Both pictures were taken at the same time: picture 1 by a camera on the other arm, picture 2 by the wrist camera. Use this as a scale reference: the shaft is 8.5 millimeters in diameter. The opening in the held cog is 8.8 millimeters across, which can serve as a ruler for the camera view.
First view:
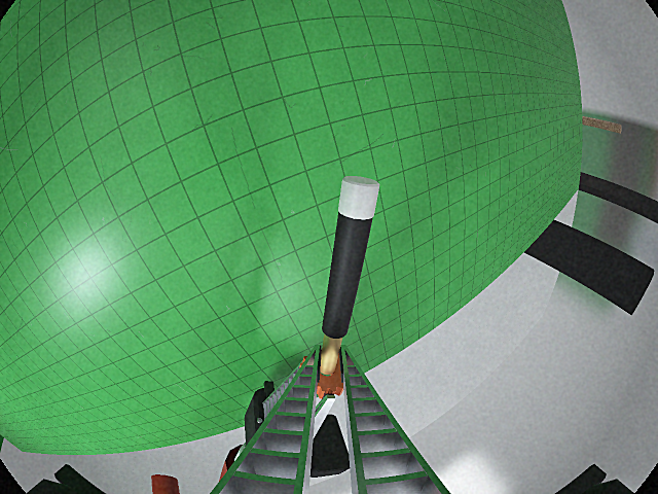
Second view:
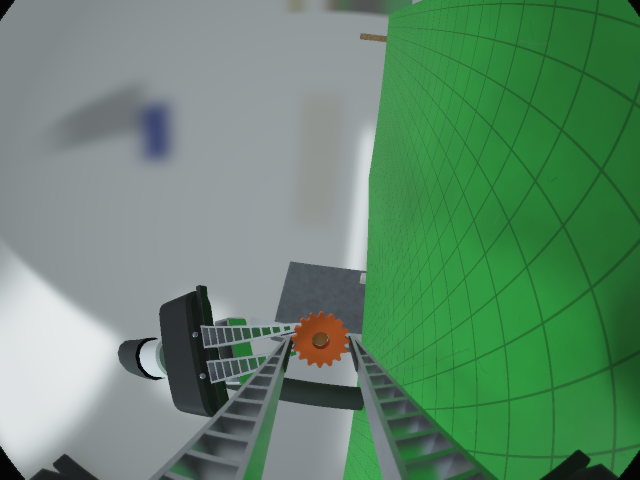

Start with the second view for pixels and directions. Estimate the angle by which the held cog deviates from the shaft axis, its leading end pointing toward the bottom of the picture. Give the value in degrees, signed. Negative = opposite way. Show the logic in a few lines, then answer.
Leading end at (320, 337)
10 mm back along its center line: (321, 341)
If it were straight, that would be at (320, 339)
The difference has a component of 1.3 px toward the bottom of the picture
At about 2.0 px/mm, that's 1.3 / 2.0 = 0.6 mm
Its rear end leans asin(0.6 / 10) = 3° that way, so its leading end points toward the top of the picture
Answer: -3
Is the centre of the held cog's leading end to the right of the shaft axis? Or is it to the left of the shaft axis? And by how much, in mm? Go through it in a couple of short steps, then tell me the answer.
Leading end at (320, 337), shaft at (319, 337)
Gap along the axis ≈ 1.1 mm
Pushed straight on, it lands at (320, 337)
Its miss has a component of 0.1 px right
Scale that way ≈ 1.91 px/mm
Offset = 0.1 / 1.91 = 0.1 mm
Answer: 0.1 mm right
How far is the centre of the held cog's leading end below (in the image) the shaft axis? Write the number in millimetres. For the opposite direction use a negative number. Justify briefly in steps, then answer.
Leading end at (320, 337), shaft at (319, 337)
Gap along the axis ≈ 1.1 mm
Pushed straight on, it lands at (320, 337)
Its miss has a component of 0.0 px toward the bottom of the picture
Scale that way ≈ 1.84 px/mm
Offset = 0.0 / 1.84 = 0.0 mm
Answer: 0.0
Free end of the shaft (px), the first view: (326, 368)
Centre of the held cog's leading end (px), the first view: (326, 369)
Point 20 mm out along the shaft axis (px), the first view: (323, 386)
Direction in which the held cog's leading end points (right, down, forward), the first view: [0.19, -0.88, -0.43]
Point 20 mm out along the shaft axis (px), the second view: (321, 342)
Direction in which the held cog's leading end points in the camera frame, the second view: [-0.05, 0.25, 0.97]
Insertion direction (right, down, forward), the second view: [-0.04, 0.31, 0.95]
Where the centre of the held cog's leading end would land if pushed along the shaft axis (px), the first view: (326, 368)
